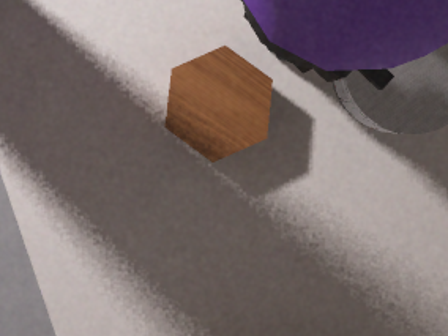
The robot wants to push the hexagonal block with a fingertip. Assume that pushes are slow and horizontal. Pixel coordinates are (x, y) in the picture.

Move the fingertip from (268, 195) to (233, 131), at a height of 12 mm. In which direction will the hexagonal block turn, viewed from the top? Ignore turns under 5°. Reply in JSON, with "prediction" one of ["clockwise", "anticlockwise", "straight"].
{"prediction": "straight"}
